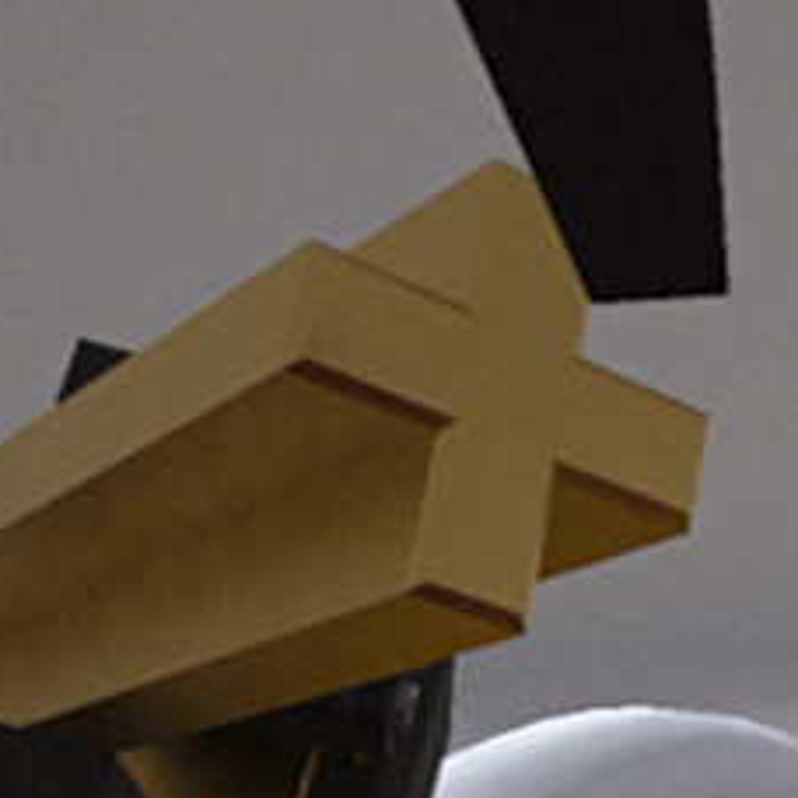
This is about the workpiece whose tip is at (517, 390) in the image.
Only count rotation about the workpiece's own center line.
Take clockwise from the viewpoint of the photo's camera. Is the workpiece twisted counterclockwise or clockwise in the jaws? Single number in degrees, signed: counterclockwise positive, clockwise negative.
5
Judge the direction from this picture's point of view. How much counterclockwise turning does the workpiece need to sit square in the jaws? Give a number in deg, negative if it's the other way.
-5
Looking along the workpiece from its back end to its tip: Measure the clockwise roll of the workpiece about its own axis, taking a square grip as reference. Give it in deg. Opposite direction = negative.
5
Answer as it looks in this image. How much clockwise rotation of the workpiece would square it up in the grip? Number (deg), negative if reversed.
5
